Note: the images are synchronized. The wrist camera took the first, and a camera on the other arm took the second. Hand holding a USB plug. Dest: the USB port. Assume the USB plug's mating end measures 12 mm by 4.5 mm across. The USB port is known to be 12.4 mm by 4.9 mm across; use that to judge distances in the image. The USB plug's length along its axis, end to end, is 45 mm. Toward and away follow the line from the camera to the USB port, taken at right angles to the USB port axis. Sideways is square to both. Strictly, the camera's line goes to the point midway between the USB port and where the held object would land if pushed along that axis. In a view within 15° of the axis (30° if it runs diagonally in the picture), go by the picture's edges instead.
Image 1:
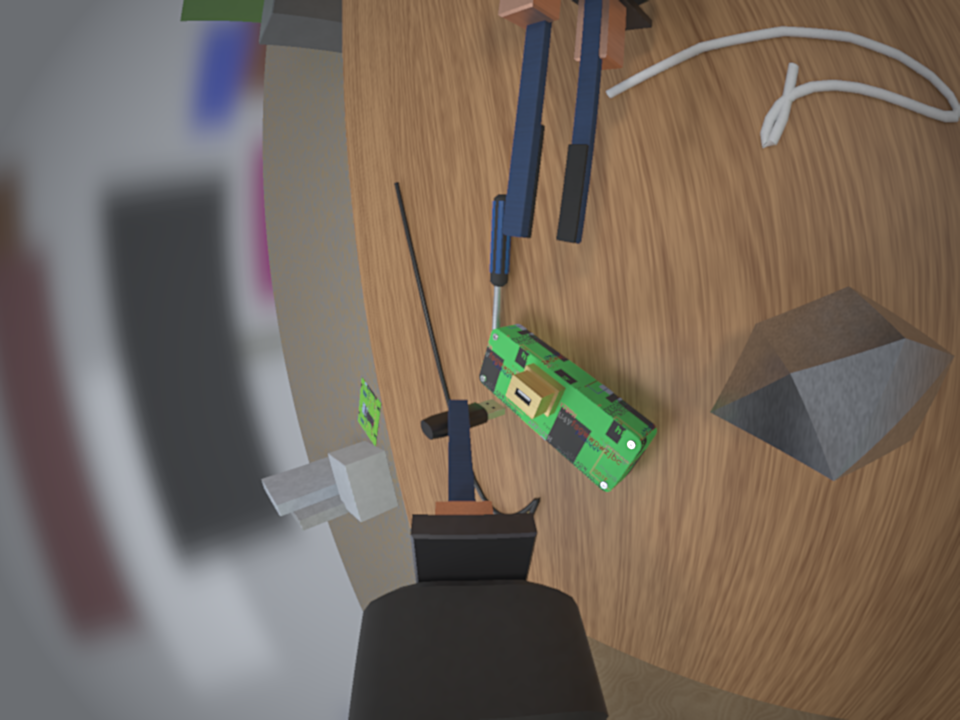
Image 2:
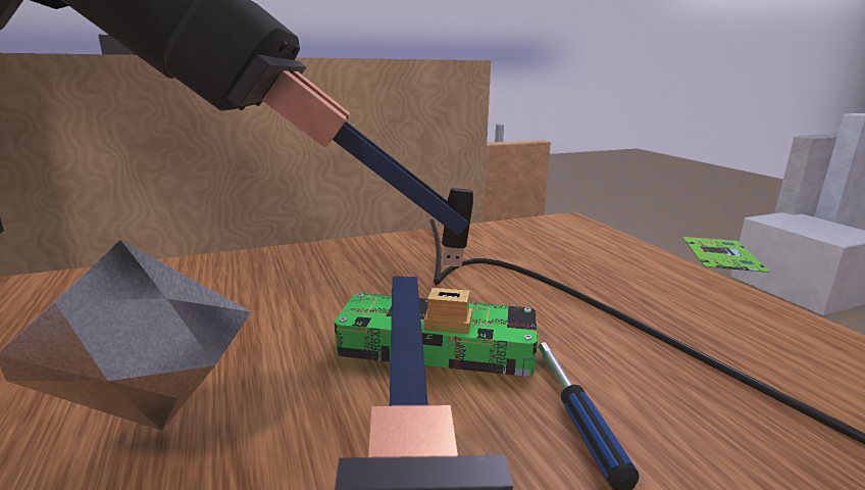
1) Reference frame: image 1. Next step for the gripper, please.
Tilt the USB plug's rear end 3° down in the image and 6° closer to the camera, pivoting on its tip. Turn it 15° clockwise, as seen from its rear end. Shift the USB plug 0.8 mm closer to the camera. Then slide it straight in.
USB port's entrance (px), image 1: (522, 396)
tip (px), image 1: (498, 406)
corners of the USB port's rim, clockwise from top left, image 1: (516, 387), (531, 400), (528, 406), (514, 393)
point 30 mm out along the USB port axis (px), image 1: (485, 412)
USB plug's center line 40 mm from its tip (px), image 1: (435, 427)
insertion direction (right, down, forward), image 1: [0.74, -0.21, 0.64]
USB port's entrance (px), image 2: (449, 294)
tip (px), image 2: (451, 264)
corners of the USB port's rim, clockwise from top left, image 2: (439, 292), (459, 293), (458, 297), (438, 295)
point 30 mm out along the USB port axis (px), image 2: (450, 247)
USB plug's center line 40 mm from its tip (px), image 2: (460, 199)
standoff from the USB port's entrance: 19.3 mm
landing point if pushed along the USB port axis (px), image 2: (450, 294)
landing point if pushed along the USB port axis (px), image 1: (521, 396)
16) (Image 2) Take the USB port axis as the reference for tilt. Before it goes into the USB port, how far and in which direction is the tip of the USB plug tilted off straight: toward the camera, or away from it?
2° toward the camera
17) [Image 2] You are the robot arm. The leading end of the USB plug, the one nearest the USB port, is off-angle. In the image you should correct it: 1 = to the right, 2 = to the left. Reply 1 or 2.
1
